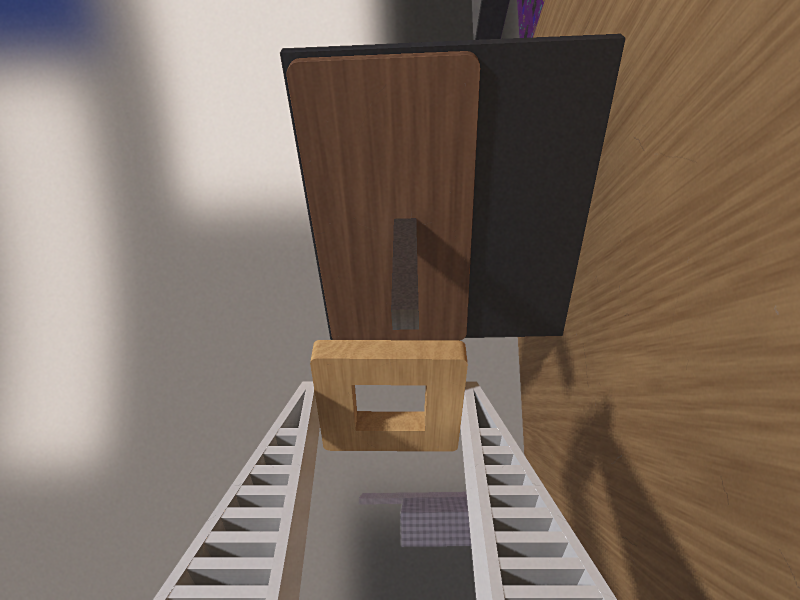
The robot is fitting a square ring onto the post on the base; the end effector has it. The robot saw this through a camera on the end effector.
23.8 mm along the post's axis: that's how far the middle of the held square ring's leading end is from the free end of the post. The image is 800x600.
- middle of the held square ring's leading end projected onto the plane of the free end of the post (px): (392, 328)
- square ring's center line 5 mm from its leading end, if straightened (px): (389, 404)
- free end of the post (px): (405, 319)
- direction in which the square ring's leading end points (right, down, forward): [0.01, -0.65, 0.76]
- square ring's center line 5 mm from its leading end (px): (389, 404)
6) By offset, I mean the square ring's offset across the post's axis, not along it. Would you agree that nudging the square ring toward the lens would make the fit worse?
No
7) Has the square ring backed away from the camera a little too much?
Yes
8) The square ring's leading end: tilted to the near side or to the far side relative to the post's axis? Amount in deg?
0°
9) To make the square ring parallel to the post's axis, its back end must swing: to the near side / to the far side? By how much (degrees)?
0°
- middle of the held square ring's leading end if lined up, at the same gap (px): (405, 380)
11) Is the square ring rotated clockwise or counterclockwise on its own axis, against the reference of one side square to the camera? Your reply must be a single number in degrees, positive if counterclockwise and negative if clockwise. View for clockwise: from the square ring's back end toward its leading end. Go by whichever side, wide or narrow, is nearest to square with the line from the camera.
2
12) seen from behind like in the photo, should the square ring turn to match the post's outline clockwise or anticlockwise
anticlockwise
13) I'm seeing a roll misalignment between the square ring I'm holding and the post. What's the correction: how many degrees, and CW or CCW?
2° CCW
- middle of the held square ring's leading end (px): (390, 389)
